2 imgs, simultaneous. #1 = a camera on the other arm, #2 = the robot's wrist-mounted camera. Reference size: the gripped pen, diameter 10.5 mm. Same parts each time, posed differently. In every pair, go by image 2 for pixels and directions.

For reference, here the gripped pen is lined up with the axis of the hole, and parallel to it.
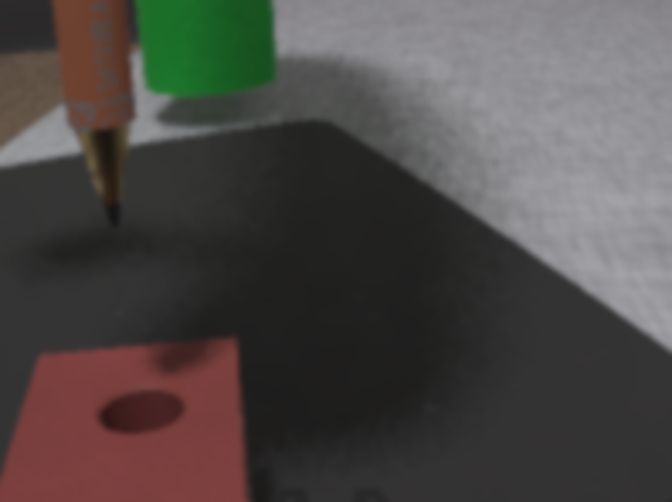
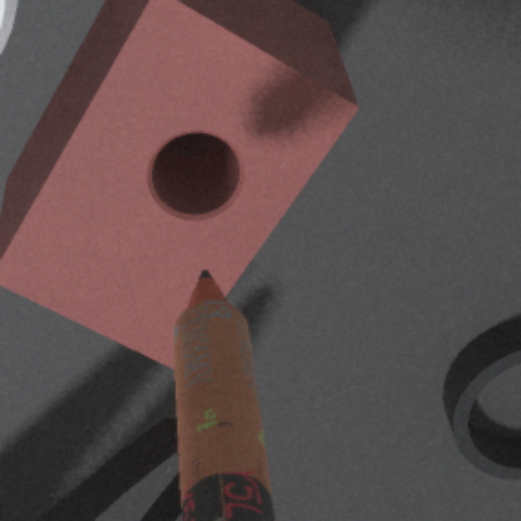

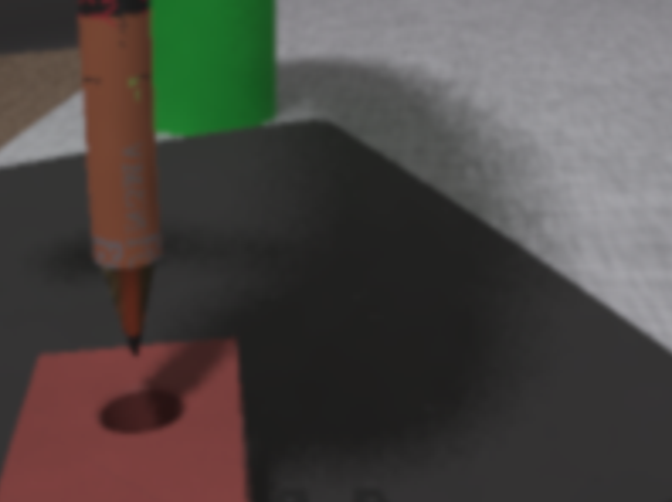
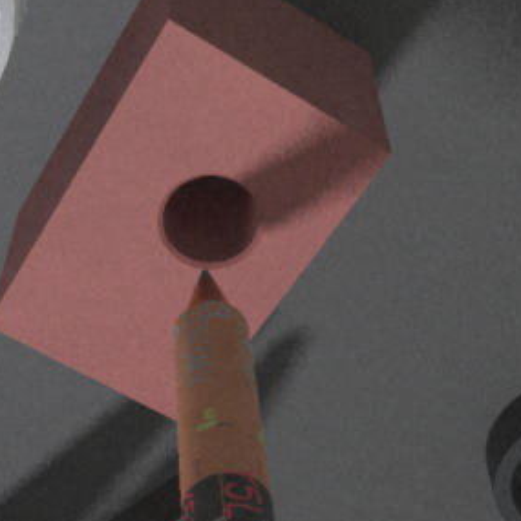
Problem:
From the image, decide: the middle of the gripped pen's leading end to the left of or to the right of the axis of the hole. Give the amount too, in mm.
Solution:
0.6 mm left

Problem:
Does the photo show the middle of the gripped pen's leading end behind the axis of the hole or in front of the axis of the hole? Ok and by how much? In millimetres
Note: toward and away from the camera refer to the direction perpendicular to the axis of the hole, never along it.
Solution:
2.4 mm behind

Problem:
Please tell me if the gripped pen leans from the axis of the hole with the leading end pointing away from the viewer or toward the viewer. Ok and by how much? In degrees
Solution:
0°
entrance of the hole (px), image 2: (210, 222)
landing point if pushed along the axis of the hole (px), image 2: (206, 236)
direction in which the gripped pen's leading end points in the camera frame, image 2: [0.00, -0.62, 0.79]
